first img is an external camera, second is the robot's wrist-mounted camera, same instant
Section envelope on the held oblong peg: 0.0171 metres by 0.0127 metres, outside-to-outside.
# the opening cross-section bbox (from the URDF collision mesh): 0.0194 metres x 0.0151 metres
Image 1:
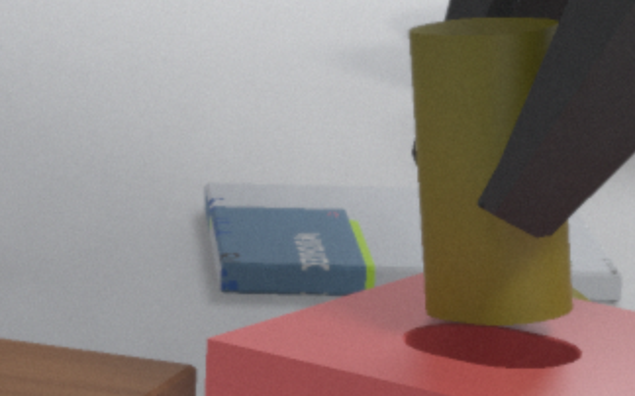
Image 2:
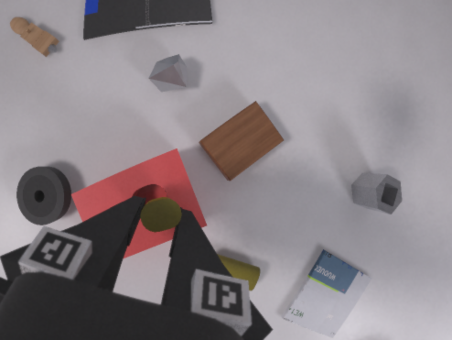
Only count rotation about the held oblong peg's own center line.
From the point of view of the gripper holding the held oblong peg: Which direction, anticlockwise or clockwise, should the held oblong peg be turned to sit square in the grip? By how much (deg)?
clockwise, 29 degrees
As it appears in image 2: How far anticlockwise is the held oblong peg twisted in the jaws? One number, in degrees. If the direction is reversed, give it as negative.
29
